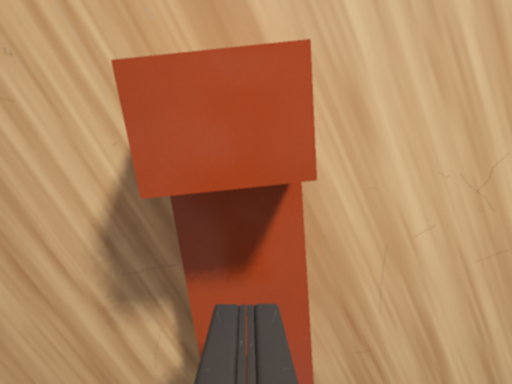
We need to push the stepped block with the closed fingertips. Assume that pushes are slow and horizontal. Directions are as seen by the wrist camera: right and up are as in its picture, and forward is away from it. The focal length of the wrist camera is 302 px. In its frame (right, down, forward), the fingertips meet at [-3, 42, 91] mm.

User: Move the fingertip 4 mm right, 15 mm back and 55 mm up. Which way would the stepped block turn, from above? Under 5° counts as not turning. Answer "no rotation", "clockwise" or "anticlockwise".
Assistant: no rotation
